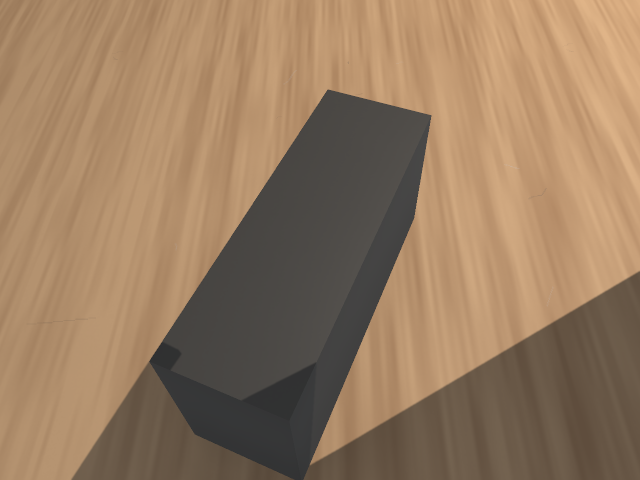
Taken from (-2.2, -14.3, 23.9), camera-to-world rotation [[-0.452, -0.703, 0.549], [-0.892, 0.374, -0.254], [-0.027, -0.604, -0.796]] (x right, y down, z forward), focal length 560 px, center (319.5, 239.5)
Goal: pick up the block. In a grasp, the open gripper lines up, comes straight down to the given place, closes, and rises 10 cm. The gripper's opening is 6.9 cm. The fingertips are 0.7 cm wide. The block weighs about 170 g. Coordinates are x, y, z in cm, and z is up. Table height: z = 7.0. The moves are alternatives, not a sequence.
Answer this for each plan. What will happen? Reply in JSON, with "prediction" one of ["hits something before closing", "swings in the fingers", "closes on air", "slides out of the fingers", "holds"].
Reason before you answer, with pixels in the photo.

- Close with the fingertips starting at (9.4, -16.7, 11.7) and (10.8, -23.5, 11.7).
Open fingertips: (228, 184) and (396, 88)
Their height above the table: 4.7 cm
Way in: clear.
The fingers overlap it by 0.4 cm from their tips.
They meet a corner or a slope.
That's too steep for friction to hold.
Answer: {"prediction": "slides out of the fingers"}

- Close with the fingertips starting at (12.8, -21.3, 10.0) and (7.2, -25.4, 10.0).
Open fingertips: (317, 113) and (497, 171)
Their height above the table: 3.0 cm
Way in: clear.
Between the pads: nothing. They close 0.4 cm to the side of it.
Answer: {"prediction": "closes on air"}
